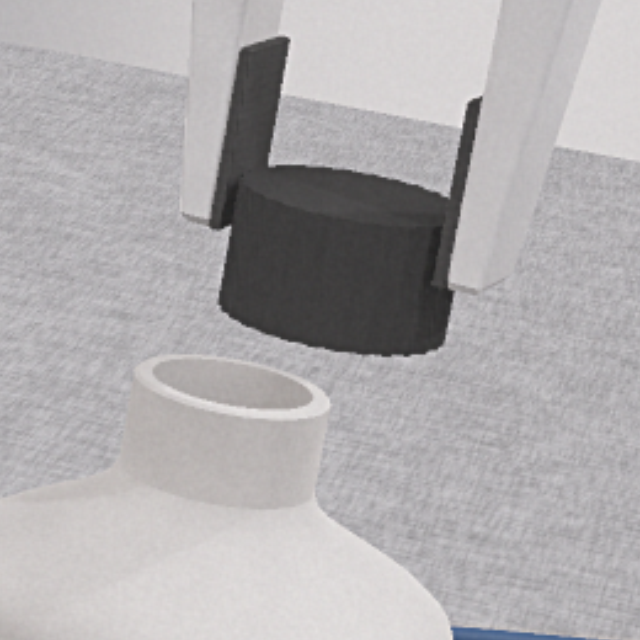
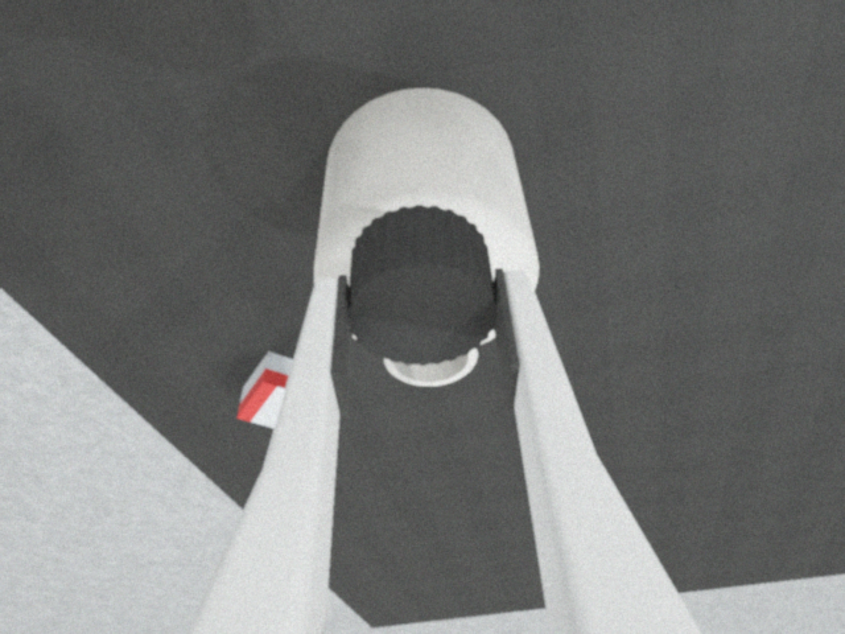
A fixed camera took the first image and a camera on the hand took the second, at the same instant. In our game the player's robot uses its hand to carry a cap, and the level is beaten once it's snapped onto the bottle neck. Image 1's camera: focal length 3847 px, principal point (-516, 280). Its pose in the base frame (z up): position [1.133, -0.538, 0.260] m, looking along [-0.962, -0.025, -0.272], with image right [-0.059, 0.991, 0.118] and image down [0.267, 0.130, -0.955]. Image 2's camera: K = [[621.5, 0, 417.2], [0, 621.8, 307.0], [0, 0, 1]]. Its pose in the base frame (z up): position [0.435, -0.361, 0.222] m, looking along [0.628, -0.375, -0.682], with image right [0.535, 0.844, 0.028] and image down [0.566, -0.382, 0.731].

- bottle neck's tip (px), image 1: (232, 383)
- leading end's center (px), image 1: (330, 321)
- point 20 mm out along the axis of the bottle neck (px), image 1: (255, 257)
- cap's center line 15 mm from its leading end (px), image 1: (347, 232)
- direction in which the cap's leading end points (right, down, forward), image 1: [-0.12, 0.95, 0.27]
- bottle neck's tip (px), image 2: (430, 359)
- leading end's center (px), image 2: (419, 259)
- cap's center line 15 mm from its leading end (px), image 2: (421, 300)
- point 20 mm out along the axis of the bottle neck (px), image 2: (433, 412)
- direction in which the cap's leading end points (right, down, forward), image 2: [-0.03, -0.73, 0.68]
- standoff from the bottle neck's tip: 1.3 mm
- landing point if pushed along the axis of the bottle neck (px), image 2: (419, 256)
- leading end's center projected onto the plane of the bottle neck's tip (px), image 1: (329, 329)

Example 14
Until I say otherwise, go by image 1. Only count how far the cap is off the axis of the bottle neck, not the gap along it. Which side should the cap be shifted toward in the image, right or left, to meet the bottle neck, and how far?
Left, 13.0 mm

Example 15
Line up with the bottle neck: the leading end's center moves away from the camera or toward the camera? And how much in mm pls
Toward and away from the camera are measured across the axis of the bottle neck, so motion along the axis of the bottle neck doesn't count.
42.3 mm toward

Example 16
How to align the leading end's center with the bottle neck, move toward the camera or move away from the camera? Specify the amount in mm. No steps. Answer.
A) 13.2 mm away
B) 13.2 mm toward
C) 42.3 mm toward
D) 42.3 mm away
C
